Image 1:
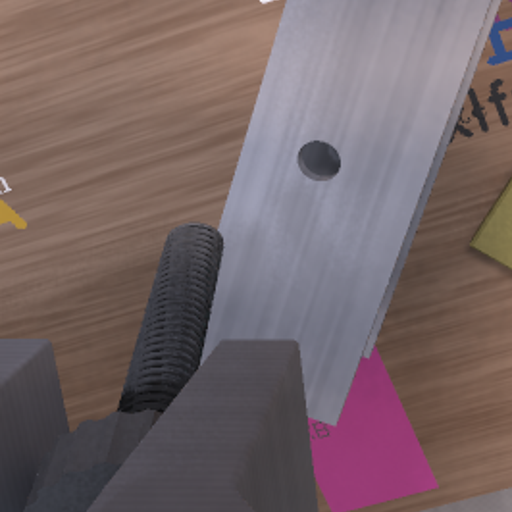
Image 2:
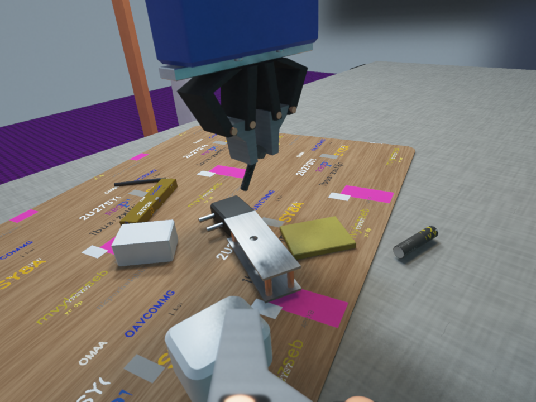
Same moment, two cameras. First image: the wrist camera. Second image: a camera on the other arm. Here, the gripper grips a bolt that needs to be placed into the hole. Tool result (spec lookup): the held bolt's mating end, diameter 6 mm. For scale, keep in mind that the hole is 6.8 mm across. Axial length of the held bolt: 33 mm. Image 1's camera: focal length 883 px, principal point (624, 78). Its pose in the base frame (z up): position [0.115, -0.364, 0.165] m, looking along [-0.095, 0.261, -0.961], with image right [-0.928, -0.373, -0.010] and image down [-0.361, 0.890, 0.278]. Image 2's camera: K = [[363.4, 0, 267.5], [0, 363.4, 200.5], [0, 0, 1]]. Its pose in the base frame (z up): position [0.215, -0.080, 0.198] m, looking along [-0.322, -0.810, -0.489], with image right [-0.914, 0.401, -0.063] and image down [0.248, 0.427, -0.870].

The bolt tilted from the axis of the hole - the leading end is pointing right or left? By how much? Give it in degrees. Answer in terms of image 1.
left, 14°
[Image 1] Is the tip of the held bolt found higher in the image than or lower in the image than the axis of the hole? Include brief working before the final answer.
Leading end at (195, 241), hole at (319, 161)
Gap along the axis ≈ 40.4 mm
Pushed straight in, it lands at (320, 122)
Its miss has a component of 39.1 px up in the image
Scale that way ≈ 6.1 px/mm
Offset = 39.1 / 6.1 = 6.4 mm
Answer: higher
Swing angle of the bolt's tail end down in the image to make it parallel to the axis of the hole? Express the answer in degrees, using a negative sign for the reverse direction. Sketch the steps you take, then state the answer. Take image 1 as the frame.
Leading end at (195, 241)
20 mm back along its center line: (160, 386)
If it were straight, that would be at (87, 345)
The difference has a component of 51.2 px down in the image
At about 9.83 px/mm, that's 51.2 / 9.83 = 5.2 mm
Its tail end leans asin(5.2 / 20) = 15° that way, so its leading end points up in the image
Answer: -15
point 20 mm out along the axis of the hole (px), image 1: (268, 216)
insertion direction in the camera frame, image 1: [0.01, -0.28, 0.96]
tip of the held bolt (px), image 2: (243, 189)
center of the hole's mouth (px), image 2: (253, 238)
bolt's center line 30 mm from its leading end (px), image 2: (255, 152)
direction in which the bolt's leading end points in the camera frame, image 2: [-0.30, 0.83, 0.47]
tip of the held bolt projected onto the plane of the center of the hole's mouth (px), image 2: (248, 234)
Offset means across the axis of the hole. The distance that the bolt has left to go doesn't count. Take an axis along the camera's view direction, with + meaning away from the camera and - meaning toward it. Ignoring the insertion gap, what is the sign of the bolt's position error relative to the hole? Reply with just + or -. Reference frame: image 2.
+
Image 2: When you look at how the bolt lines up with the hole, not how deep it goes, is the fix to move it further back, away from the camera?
No
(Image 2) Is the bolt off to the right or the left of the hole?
It's off to the left.
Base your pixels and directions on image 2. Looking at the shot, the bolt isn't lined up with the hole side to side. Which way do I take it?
Right
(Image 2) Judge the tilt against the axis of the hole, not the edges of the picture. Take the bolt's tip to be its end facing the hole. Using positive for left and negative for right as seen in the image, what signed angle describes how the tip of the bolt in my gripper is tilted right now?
21°
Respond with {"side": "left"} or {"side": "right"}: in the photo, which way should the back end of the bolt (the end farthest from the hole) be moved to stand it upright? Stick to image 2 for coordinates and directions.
{"side": "left"}
